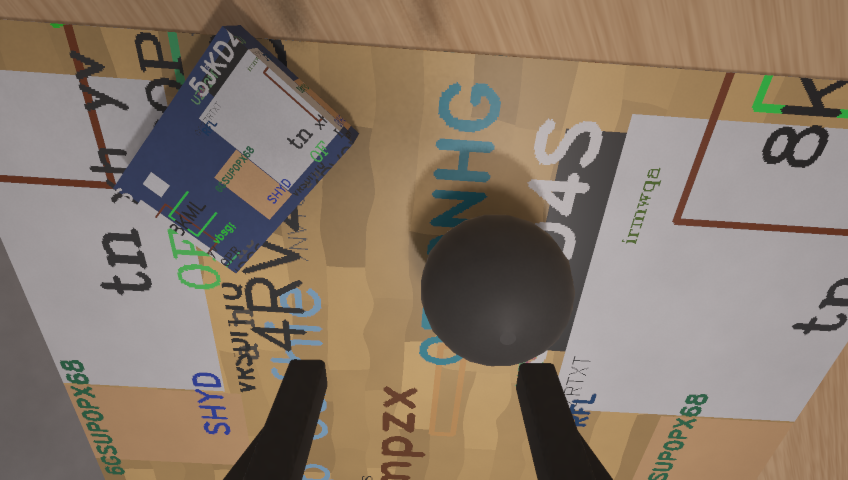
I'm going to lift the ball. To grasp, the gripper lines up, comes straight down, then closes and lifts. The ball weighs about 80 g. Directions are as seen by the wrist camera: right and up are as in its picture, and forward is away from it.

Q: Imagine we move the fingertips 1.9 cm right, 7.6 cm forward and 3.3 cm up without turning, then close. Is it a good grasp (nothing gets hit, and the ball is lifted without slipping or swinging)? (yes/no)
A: no

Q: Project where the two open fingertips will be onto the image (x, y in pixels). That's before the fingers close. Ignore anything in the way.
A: [419, 228] and [524, 230]

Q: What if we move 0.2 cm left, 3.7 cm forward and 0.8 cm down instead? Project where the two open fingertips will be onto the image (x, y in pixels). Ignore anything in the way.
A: [346, 361] and [483, 363]

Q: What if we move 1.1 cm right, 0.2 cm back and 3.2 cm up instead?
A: [378, 223] and [574, 226]
